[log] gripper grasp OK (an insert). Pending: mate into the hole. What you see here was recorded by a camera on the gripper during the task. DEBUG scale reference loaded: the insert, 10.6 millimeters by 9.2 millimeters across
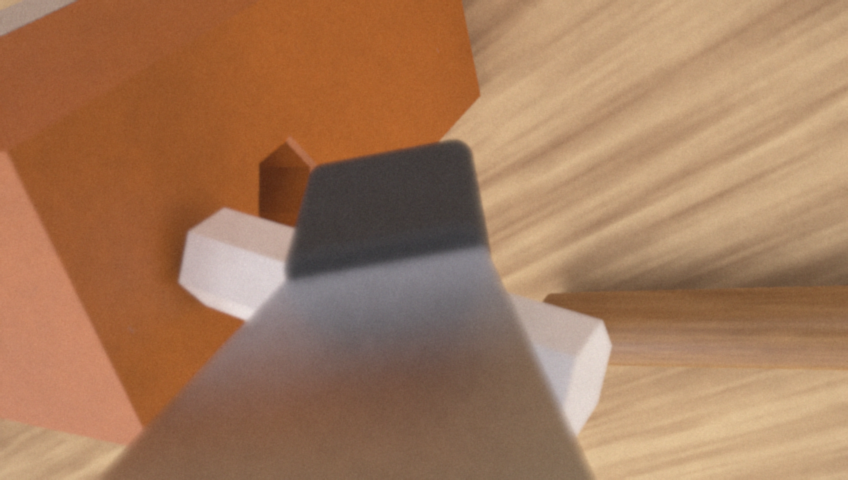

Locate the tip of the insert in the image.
(215, 256)
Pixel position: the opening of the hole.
(288, 190)
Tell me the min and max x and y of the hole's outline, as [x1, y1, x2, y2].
[261, 143, 314, 236]
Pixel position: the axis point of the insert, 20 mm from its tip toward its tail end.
(370, 308)
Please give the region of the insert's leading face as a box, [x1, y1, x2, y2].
[180, 210, 247, 302]
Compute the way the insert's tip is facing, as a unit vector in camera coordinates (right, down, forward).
[-0.85, -0.24, 0.47]
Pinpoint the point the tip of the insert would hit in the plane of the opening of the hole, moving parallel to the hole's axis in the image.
(199, 255)
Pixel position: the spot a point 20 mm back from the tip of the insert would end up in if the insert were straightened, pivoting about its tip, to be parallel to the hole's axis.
(376, 268)
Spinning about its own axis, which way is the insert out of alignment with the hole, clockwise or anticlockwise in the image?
It's out clockwise.
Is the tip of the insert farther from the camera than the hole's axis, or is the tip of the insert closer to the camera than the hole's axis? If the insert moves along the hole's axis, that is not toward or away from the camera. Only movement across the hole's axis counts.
closer
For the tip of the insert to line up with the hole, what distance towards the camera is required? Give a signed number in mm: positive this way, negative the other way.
-15.1
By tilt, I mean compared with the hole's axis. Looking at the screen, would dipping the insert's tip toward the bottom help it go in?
Yes
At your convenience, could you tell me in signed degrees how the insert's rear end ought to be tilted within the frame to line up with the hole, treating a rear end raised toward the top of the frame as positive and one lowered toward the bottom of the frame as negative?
+11°
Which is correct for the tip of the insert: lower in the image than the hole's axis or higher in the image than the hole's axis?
lower
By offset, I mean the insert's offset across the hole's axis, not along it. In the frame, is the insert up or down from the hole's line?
It's down from the line in the frame.
